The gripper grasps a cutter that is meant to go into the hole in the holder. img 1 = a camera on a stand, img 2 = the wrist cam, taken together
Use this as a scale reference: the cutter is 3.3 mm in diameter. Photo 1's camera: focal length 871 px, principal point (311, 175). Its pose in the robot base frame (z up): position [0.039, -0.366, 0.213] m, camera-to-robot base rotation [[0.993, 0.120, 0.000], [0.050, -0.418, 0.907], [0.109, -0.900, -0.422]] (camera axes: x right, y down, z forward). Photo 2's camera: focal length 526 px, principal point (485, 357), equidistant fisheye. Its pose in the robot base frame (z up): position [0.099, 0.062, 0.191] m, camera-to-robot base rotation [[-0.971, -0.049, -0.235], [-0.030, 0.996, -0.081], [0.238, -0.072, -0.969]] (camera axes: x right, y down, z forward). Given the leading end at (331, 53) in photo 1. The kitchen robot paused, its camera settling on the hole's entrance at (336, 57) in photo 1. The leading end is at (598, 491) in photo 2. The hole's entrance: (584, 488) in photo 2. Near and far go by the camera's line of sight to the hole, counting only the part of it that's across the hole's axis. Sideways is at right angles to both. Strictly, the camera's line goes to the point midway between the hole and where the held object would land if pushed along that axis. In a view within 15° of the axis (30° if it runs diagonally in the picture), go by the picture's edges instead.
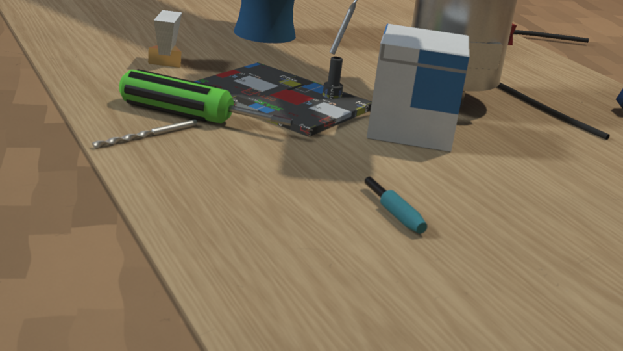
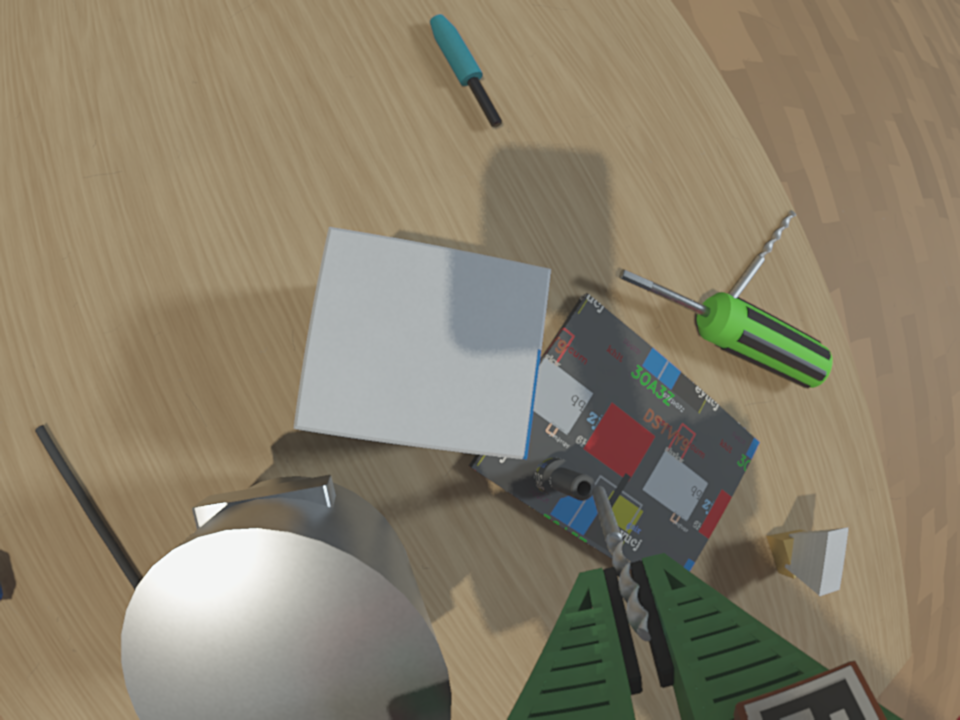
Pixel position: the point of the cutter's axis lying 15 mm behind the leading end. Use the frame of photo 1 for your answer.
(343, 27)
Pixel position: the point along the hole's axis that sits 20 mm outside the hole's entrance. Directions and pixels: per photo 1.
(341, 21)
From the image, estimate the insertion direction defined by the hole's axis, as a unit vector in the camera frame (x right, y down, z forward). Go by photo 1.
[-0.11, 0.90, 0.42]
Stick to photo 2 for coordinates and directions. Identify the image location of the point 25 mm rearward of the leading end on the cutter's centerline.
(613, 539)
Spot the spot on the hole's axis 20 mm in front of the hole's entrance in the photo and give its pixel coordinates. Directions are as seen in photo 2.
(623, 502)
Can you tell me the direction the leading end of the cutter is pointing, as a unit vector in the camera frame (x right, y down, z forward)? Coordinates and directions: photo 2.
[0.08, -0.14, 0.99]
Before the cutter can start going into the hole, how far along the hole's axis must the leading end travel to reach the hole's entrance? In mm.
2 mm
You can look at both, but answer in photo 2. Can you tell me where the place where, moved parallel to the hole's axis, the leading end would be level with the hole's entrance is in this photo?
(594, 490)
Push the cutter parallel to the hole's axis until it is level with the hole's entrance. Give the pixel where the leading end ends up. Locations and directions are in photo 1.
(331, 56)
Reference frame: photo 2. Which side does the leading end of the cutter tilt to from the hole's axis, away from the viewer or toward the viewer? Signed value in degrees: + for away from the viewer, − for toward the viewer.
12
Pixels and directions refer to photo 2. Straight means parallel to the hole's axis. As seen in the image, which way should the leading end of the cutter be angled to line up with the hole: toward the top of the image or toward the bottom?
bottom
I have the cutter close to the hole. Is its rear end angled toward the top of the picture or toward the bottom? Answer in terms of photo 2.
Bottom
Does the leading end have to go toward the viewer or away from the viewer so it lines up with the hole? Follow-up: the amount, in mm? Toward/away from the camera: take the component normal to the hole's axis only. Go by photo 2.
3 mm toward
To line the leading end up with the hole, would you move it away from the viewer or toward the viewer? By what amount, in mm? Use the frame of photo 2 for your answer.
3 mm toward
